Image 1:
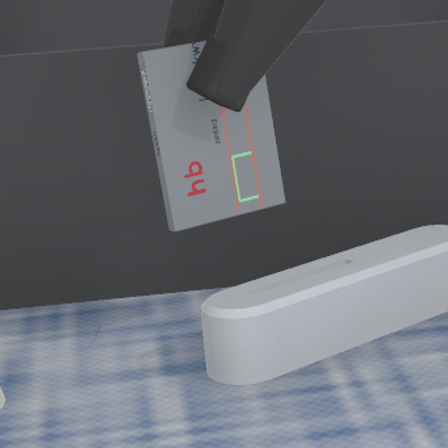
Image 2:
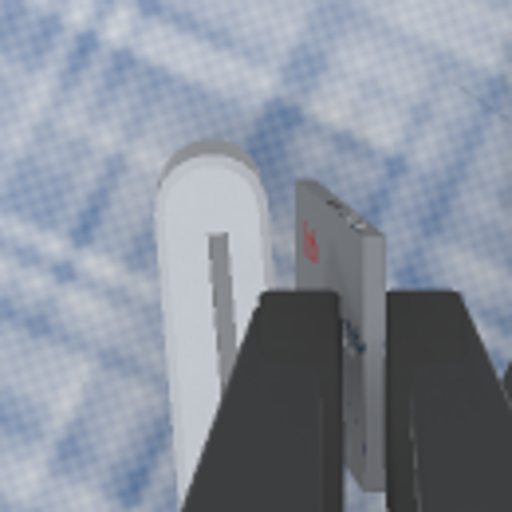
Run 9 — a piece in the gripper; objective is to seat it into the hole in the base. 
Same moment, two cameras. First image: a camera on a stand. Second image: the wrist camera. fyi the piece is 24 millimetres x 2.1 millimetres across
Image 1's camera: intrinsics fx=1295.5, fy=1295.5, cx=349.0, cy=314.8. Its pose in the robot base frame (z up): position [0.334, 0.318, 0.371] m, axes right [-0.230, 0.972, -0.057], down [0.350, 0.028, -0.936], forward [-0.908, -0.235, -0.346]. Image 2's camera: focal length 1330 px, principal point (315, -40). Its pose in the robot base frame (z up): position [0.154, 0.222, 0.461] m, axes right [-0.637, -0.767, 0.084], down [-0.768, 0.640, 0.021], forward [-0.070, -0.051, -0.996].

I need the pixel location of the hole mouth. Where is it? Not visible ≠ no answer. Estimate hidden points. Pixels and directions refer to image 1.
(301, 276)

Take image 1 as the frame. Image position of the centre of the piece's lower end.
(229, 217)

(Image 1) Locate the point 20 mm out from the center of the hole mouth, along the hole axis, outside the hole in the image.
(293, 171)

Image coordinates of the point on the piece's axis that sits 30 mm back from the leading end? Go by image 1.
(200, 53)

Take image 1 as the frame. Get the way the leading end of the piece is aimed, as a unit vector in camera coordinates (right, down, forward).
[0.14, 0.96, 0.25]

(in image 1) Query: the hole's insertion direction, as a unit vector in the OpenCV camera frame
[0.06, 0.94, 0.35]

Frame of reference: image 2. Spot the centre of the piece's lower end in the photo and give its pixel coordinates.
(304, 280)

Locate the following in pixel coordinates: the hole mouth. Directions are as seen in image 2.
(225, 330)

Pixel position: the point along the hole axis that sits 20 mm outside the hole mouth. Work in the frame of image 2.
(228, 384)

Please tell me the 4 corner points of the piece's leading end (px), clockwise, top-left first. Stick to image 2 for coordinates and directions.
(295, 178), (313, 177), (313, 382), (295, 384)

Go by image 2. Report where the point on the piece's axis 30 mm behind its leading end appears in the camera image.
(369, 358)

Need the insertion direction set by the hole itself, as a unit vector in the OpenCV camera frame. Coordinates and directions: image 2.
[-0.08, -0.02, 1.00]

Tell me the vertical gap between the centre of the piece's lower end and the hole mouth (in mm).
11.7 mm

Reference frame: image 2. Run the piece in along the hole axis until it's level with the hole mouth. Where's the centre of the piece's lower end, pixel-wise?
(297, 256)

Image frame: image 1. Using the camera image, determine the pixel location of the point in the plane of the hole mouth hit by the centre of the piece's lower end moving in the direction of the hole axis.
(234, 277)

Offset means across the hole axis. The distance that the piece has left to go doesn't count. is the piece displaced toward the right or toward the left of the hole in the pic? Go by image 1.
toward the left

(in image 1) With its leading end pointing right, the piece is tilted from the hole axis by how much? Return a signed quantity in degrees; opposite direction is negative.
+5

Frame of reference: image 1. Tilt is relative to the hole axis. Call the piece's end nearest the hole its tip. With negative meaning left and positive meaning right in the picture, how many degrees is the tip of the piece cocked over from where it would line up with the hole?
5°

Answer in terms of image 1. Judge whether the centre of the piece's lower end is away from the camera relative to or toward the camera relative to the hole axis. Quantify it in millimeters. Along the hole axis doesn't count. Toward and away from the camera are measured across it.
away, 2.8 mm

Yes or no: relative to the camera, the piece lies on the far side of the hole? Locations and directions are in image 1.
Yes

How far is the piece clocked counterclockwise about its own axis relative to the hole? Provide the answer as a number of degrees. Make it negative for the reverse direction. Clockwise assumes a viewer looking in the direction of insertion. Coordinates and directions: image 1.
-5

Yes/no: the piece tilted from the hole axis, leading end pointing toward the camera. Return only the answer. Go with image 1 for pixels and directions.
yes

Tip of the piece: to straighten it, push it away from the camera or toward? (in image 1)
Away

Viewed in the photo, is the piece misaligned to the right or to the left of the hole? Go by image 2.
Right

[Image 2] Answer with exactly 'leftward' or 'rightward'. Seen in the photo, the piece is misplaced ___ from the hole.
rightward
